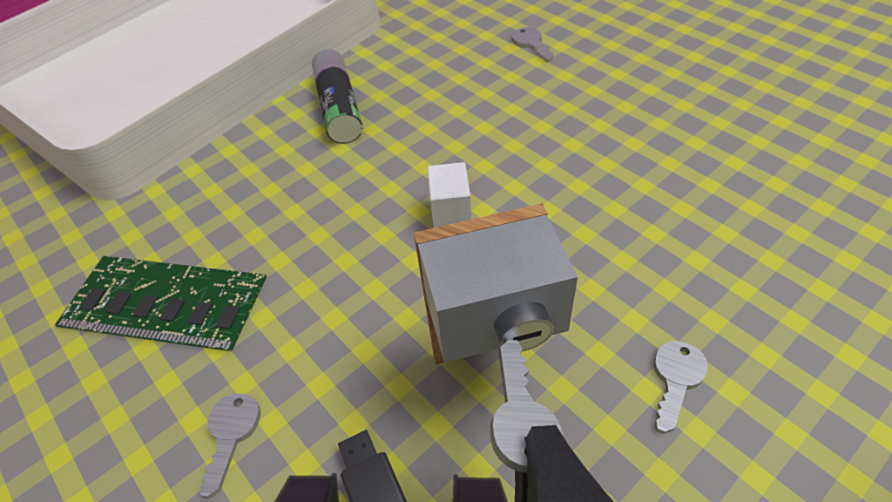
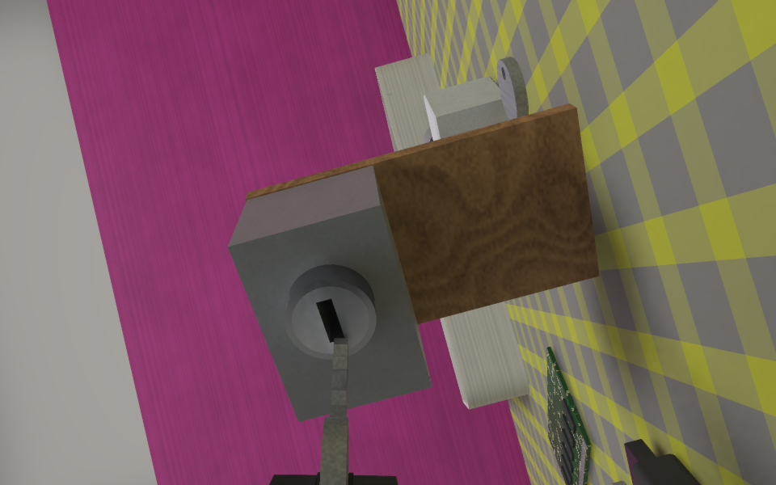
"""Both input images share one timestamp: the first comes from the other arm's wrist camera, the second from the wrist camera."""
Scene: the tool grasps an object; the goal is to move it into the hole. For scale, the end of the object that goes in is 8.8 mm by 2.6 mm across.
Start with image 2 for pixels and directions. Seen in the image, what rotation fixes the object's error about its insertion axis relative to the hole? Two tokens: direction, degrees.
anticlockwise 15
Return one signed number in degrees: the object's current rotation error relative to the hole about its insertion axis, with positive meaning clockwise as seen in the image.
15
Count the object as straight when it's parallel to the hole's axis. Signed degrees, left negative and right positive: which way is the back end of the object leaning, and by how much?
-2°
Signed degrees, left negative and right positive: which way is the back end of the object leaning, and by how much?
-2°
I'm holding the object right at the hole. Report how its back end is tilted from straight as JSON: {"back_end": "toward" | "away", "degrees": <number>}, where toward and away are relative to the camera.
{"back_end": "away", "degrees": 12}
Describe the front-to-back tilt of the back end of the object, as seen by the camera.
Leaning away from the camera
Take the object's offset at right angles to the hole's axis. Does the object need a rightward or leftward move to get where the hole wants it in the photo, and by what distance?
Leftward, 2.1 mm
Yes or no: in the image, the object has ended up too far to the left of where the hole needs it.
No
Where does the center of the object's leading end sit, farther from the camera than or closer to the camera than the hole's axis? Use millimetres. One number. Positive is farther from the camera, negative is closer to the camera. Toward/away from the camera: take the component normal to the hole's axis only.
4.7
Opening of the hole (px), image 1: (527, 336)
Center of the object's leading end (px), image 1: (511, 342)
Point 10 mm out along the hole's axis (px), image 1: (538, 363)
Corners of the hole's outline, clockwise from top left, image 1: (513, 337), (541, 330), (541, 335), (512, 342)
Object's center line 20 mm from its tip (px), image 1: (520, 399)
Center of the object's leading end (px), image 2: (341, 343)
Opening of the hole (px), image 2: (330, 320)
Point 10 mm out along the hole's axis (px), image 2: (330, 349)
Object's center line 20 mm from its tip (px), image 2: (338, 427)
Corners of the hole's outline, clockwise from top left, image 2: (315, 302), (331, 298), (345, 338), (330, 342)
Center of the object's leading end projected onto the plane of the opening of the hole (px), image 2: (341, 342)
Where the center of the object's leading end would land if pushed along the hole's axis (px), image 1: (511, 341)
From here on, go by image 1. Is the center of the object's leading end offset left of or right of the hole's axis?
Left
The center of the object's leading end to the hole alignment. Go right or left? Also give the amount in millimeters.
5.1 mm right
